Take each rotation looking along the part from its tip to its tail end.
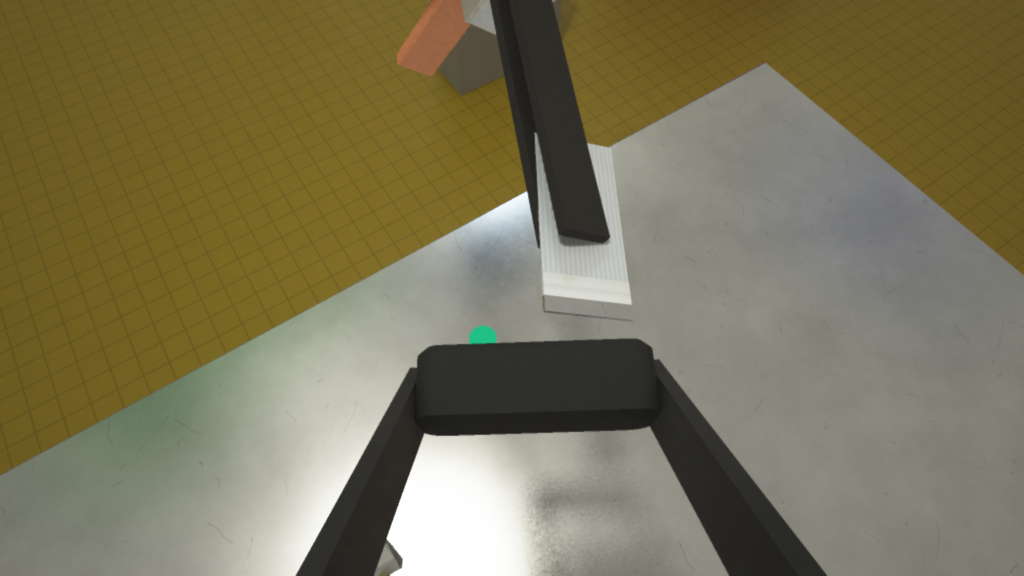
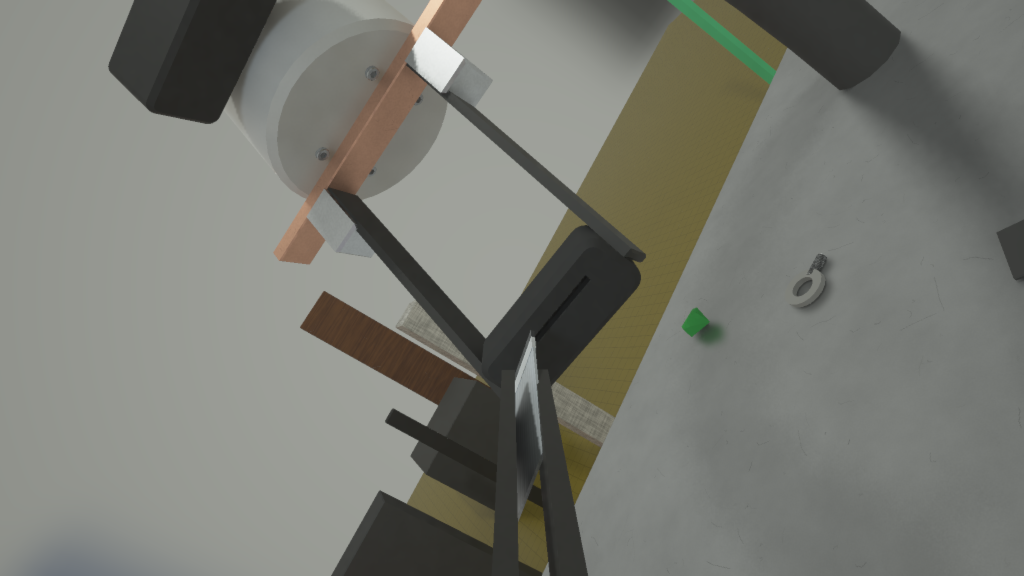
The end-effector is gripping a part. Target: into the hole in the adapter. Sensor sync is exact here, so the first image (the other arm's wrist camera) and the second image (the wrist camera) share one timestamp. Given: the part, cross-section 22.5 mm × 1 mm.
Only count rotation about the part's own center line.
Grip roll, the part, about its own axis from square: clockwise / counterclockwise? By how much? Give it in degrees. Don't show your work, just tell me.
18° counterclockwise
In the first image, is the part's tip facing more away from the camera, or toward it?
Toward
